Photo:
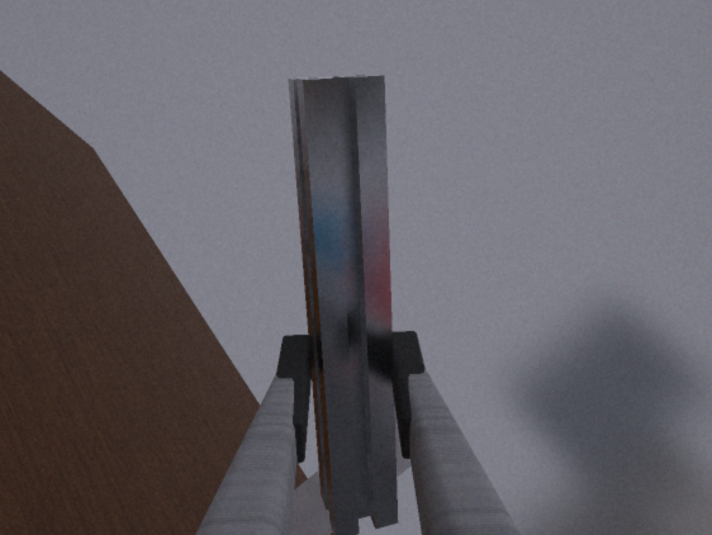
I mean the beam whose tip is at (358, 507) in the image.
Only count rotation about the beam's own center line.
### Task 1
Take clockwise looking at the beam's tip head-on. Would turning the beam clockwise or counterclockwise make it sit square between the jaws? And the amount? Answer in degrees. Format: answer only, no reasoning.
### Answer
Counterclockwise, 15°
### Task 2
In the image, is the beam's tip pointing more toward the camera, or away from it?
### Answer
Away
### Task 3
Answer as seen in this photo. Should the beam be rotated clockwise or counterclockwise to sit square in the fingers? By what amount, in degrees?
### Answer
Clockwise, 15°
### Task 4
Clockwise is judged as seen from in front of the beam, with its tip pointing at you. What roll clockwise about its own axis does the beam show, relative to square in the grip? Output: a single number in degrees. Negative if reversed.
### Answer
+15
